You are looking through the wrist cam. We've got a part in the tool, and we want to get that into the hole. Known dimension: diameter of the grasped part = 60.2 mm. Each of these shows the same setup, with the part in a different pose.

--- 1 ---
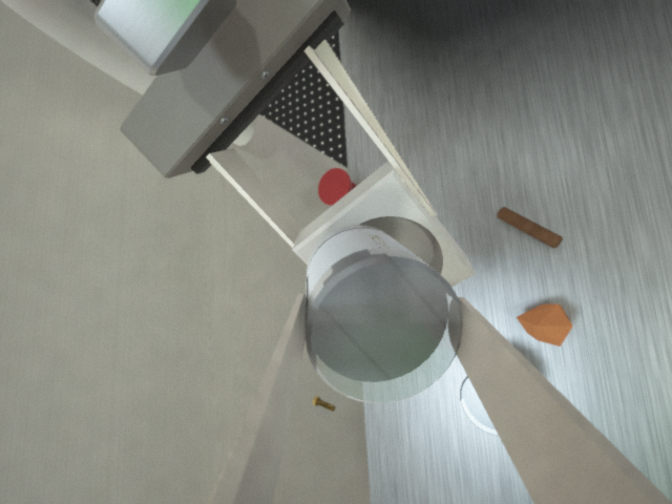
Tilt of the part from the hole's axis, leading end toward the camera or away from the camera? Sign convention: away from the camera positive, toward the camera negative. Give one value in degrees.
15
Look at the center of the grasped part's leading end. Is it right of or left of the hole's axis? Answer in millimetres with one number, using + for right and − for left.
-19.1
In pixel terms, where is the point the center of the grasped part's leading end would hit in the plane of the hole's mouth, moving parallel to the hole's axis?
(356, 266)
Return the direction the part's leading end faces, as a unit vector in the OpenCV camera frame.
[-0.08, -0.23, 0.97]

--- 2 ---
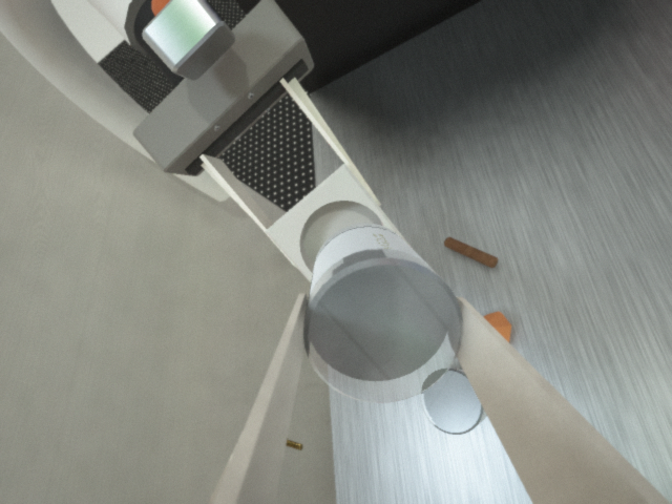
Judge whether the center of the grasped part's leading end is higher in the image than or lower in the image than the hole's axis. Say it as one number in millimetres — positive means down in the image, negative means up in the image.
3.4
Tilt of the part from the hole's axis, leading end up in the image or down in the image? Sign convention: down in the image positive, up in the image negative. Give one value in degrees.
1
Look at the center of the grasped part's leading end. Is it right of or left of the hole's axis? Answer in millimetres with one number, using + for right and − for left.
11.3
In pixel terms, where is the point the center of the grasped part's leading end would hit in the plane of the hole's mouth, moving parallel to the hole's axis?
(358, 249)
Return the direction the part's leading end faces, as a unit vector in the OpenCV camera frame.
[-0.01, -0.25, 0.97]

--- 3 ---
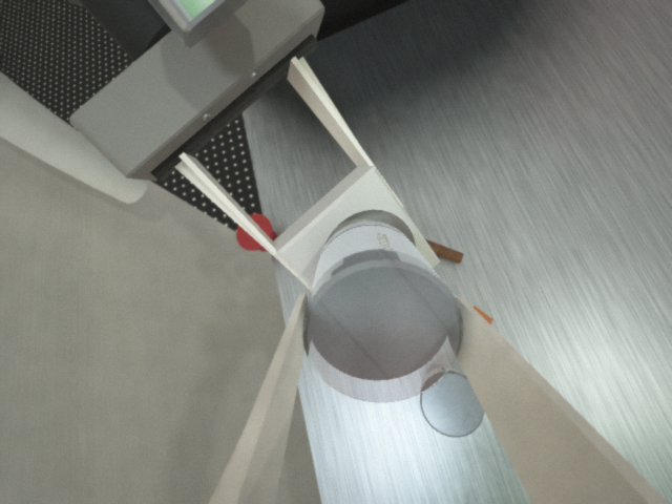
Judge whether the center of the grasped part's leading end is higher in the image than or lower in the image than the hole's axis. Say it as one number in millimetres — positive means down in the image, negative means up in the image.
0.0
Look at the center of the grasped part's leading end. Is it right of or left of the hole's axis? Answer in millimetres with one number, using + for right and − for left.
-8.1
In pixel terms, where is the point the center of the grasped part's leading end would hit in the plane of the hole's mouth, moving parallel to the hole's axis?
(358, 261)
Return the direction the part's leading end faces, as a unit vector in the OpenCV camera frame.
[0.02, -0.27, 0.96]

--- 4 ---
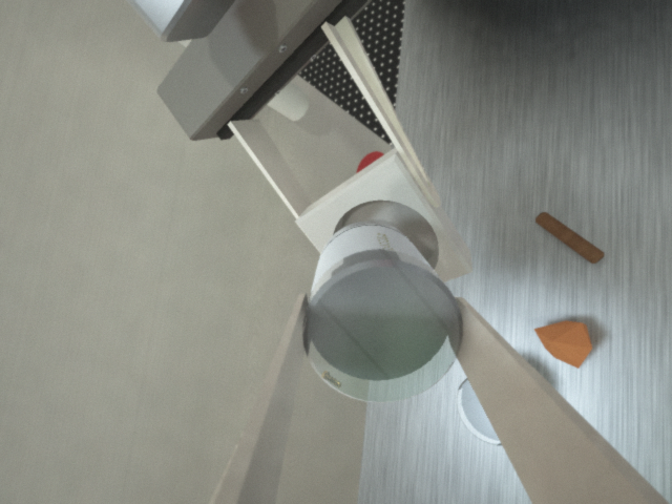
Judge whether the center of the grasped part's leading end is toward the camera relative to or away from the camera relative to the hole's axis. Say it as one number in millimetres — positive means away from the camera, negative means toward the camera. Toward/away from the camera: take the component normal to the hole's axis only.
6.8
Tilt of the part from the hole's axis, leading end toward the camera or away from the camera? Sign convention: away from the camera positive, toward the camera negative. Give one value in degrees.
19
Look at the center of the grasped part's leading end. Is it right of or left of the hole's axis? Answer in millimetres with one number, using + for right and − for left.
-4.9
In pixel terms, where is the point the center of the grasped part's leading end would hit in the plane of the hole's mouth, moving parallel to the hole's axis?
(372, 256)
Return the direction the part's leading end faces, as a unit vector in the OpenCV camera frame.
[0.02, -0.27, 0.96]

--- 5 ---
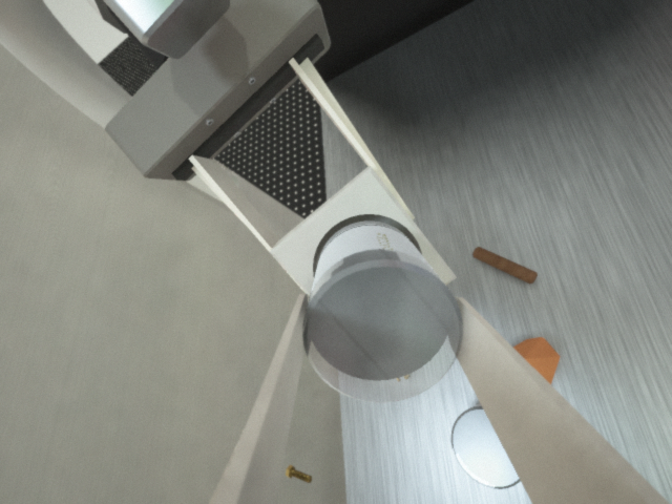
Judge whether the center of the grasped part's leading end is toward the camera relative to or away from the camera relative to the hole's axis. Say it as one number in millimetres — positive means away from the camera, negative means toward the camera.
0.0
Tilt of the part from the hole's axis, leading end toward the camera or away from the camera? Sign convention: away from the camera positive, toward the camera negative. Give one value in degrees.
0
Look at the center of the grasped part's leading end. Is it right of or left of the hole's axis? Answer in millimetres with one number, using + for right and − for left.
0.0
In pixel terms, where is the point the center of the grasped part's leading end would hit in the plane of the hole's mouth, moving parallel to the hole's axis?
(367, 268)
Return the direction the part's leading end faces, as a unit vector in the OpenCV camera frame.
[0.02, -0.27, 0.96]

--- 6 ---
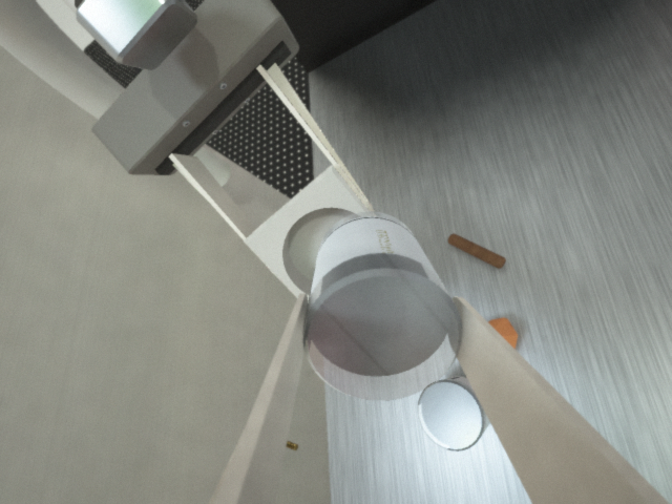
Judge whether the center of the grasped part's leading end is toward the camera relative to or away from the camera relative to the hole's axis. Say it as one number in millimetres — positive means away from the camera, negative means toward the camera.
-6.1
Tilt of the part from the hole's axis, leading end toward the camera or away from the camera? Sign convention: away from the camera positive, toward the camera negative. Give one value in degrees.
-3
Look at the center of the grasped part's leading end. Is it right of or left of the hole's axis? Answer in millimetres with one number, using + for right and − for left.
22.9
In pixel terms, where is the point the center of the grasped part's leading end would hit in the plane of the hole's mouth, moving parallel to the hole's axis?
(365, 246)
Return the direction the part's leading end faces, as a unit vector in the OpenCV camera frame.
[0.02, -0.37, 0.93]

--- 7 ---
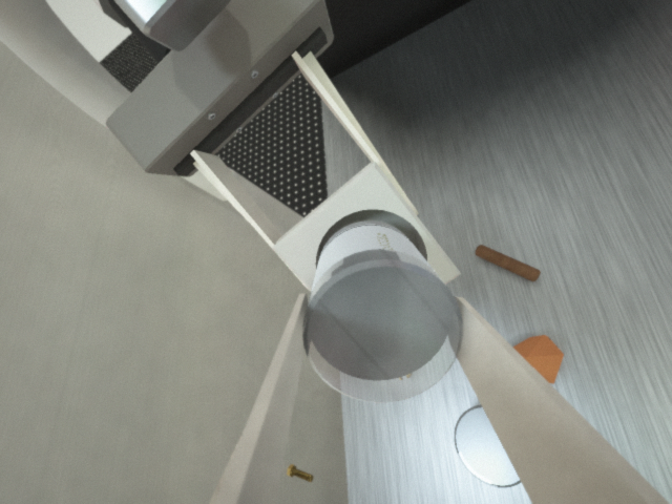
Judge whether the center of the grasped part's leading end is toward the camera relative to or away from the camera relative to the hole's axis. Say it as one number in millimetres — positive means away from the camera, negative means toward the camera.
2.4
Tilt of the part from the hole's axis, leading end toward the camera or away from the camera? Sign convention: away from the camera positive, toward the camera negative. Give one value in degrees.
0
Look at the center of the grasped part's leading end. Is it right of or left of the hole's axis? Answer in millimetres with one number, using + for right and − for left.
-2.6
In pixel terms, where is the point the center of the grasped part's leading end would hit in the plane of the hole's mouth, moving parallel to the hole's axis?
(368, 269)
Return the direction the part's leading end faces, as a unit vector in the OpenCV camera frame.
[0.02, -0.27, 0.96]

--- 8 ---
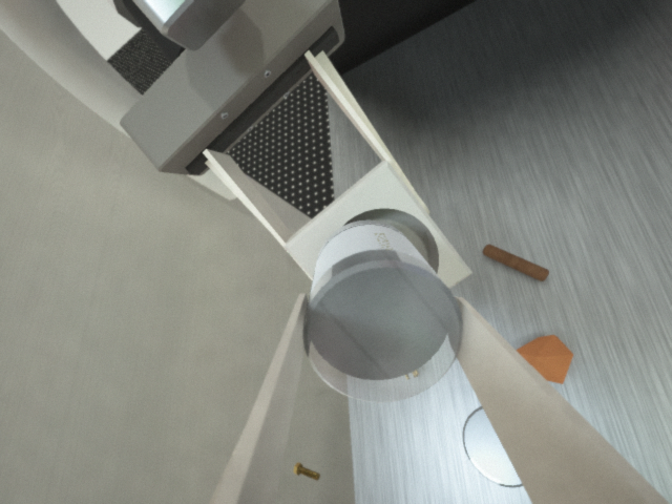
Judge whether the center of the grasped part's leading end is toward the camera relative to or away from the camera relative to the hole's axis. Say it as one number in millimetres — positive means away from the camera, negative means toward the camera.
0.4
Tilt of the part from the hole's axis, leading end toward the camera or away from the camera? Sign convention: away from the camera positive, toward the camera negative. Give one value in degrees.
-1
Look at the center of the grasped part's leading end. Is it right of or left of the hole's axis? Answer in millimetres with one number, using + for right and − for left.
-10.2
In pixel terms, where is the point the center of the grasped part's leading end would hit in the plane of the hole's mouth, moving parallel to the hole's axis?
(366, 268)
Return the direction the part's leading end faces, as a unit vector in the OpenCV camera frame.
[0.01, -0.28, 0.96]
